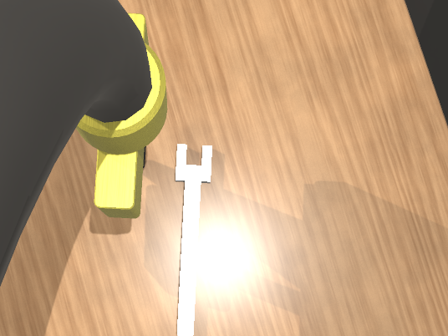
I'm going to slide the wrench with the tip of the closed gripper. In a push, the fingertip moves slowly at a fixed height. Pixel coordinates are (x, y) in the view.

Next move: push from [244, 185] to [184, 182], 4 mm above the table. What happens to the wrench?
It slides, and turns counterclockwise by about 15° (seen from above).
